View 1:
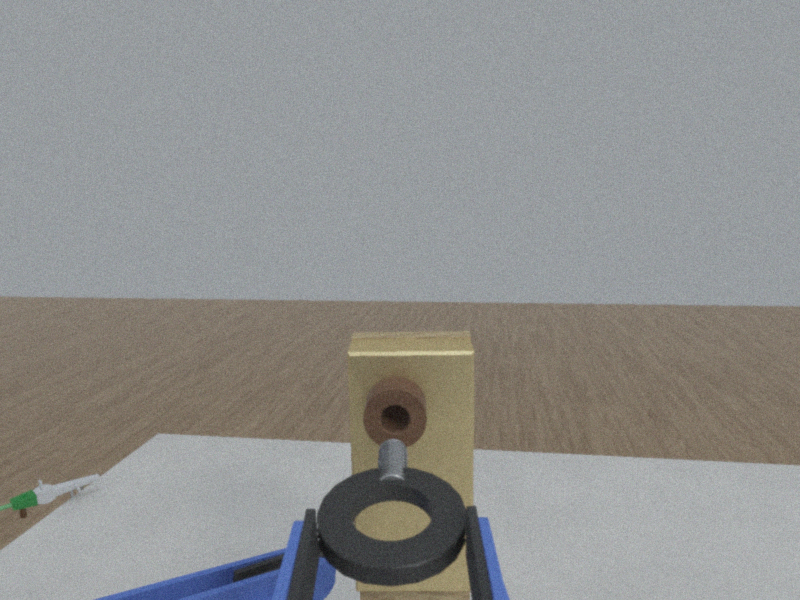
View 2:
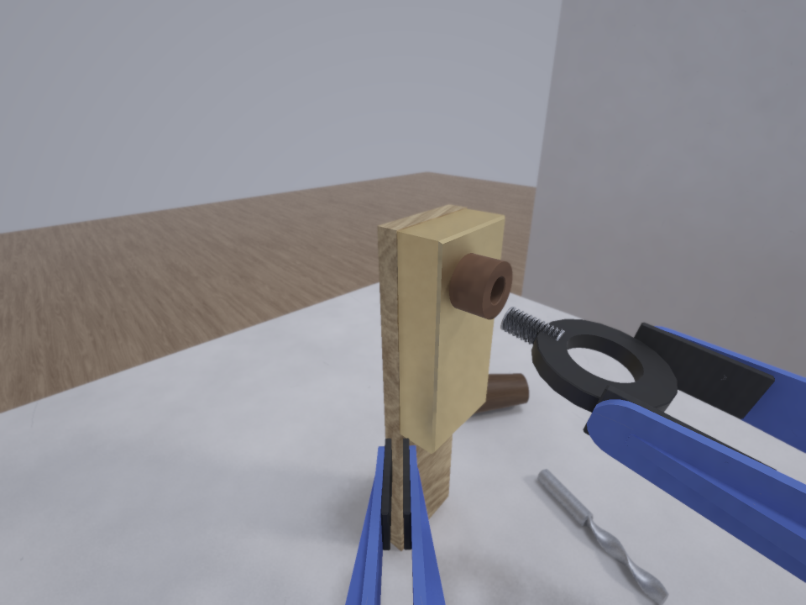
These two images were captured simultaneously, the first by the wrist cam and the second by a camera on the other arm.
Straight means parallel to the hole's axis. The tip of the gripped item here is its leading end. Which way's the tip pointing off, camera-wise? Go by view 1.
Toward the camera.

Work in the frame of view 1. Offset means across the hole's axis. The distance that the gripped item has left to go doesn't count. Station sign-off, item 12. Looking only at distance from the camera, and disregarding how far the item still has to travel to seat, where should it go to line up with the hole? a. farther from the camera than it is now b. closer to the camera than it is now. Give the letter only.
b

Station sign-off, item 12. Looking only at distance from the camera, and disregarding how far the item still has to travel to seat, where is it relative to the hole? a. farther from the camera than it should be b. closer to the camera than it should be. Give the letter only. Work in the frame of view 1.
a

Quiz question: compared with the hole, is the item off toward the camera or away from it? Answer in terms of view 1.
Away from it

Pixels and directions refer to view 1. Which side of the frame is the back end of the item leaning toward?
Right

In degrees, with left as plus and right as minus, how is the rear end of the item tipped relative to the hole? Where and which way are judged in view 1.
-2.4°
